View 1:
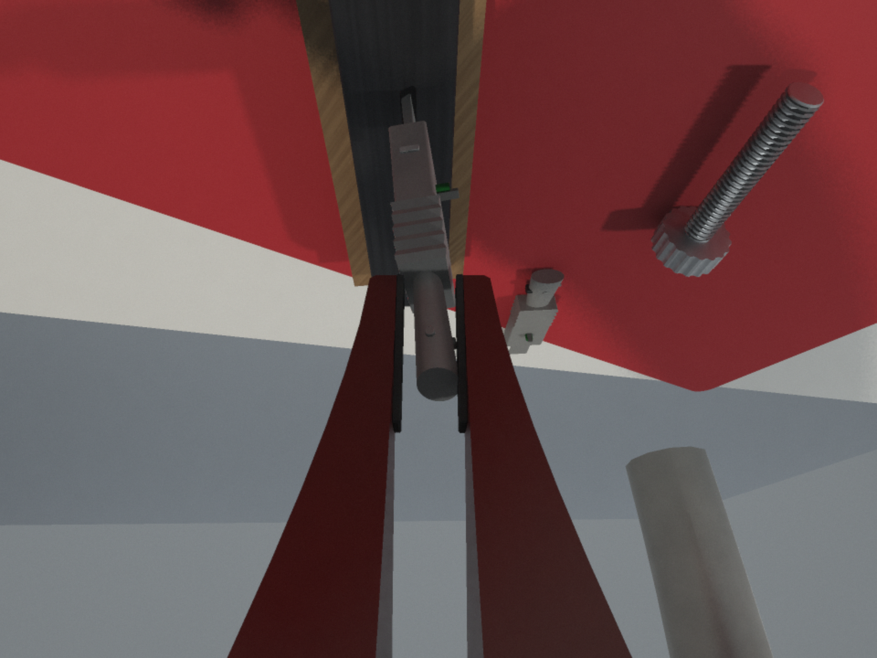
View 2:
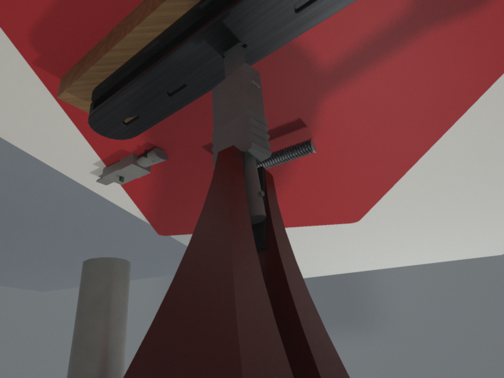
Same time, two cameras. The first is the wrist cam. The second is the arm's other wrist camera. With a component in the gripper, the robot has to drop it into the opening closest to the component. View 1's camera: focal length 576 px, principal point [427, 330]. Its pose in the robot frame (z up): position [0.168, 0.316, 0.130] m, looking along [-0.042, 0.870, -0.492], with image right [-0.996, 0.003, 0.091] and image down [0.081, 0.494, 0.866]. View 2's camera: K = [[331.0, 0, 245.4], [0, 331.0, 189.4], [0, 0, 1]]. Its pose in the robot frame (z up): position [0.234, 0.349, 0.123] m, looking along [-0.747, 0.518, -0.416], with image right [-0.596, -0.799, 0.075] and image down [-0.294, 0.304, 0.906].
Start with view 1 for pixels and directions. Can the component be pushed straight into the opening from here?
No. Turn the component 7° clockwise, as seen from its tail end. Then push it straight in.
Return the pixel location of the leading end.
[408, 111]
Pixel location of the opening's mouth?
[408, 107]
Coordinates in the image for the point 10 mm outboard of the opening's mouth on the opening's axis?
[412, 140]
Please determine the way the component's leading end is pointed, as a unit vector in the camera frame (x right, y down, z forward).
[-0.09, -0.87, 0.49]
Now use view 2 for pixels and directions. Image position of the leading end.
[232, 53]
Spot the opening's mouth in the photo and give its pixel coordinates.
[233, 51]
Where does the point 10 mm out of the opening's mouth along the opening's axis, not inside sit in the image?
[235, 72]
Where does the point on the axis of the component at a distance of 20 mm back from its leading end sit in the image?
[236, 97]
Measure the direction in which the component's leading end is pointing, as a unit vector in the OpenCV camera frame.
[-0.08, -0.91, 0.42]
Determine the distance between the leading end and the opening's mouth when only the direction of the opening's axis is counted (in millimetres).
0.9
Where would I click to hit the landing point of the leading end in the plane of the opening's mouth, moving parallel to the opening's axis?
[232, 51]
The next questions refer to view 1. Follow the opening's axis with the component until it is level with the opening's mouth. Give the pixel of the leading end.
[408, 108]
